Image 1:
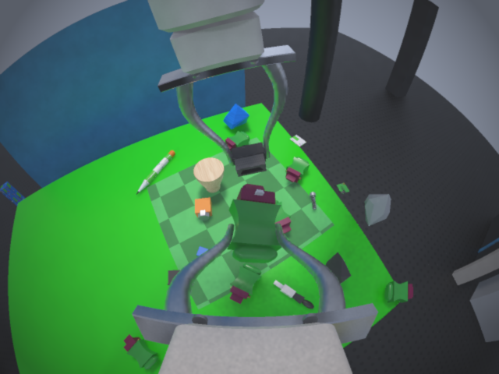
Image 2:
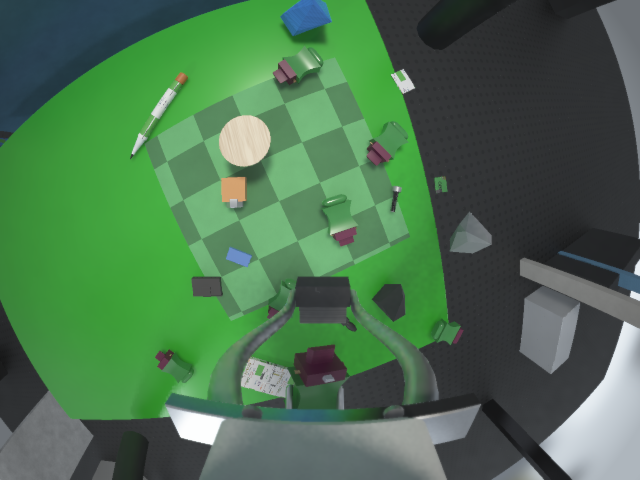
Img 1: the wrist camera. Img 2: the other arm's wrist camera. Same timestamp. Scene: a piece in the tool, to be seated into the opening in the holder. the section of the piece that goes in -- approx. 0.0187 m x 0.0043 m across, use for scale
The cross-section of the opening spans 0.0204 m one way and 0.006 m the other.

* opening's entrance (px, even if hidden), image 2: [322, 318]
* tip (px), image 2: [322, 347]

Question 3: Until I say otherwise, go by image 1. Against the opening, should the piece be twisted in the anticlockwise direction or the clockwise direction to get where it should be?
anticlockwise
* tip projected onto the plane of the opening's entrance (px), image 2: [322, 322]
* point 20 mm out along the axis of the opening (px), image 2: [322, 345]

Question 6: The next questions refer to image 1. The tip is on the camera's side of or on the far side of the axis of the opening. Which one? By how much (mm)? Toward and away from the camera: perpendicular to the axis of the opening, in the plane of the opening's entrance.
camera's side, 4.4 mm

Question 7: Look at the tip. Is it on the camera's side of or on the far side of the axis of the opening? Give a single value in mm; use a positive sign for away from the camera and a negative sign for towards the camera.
-4.4
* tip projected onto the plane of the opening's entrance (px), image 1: [250, 167]

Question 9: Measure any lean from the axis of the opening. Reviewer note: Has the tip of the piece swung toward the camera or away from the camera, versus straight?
The tip has swung 4° away from the camera.

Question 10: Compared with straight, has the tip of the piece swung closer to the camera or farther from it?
farther

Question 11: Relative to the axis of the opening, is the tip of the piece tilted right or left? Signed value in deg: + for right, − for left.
+8
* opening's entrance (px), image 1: [251, 170]
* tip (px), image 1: [254, 186]
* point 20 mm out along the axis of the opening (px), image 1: [255, 190]
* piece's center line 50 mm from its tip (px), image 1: [254, 245]

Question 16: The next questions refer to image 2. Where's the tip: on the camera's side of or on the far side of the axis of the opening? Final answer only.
camera's side

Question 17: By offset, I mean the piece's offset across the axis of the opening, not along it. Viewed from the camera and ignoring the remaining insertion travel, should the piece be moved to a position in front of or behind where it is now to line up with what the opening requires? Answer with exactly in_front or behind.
behind

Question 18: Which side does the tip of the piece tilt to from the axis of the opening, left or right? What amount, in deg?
right, 8 deg

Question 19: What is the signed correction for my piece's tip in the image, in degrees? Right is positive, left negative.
-8°
